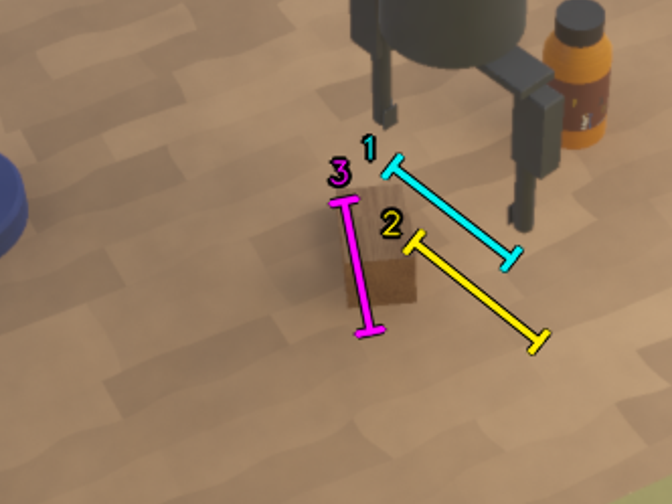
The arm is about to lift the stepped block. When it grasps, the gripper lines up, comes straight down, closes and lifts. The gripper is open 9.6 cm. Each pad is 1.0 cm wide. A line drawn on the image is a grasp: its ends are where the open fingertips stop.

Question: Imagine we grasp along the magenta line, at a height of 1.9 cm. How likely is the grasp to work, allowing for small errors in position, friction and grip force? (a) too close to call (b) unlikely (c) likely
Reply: c
